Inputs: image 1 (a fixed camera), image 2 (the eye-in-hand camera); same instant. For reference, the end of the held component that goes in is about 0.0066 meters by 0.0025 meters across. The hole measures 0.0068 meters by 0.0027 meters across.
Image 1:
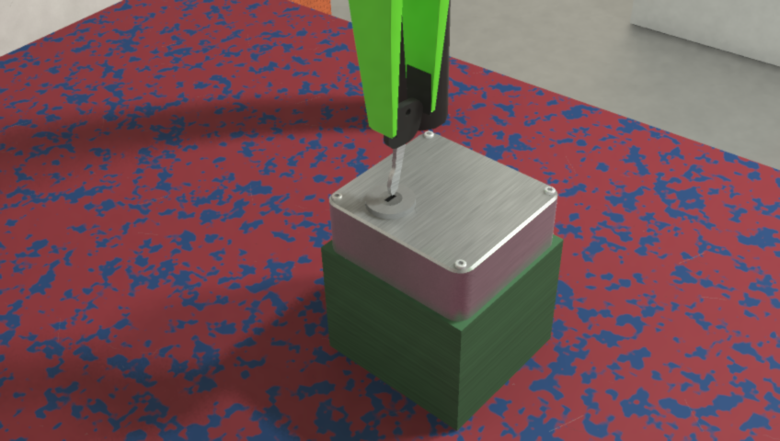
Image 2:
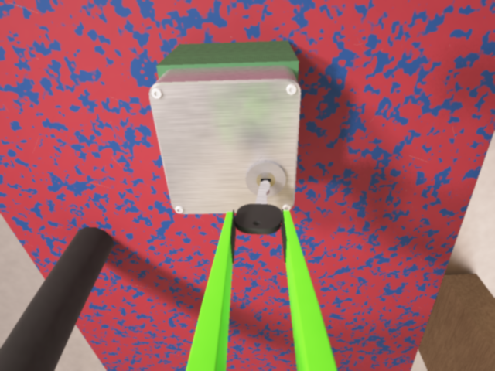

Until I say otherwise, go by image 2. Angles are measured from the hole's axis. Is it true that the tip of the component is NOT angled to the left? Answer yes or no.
yes
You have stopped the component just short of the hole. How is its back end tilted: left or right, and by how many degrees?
Left, 7°
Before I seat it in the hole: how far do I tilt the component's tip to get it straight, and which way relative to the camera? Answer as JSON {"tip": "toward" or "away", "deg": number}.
{"tip": "toward", "deg": 6}
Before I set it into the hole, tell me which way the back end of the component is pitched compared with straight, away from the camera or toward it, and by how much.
Toward the camera by 6°
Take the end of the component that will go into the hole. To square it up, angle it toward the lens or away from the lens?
Toward the lens
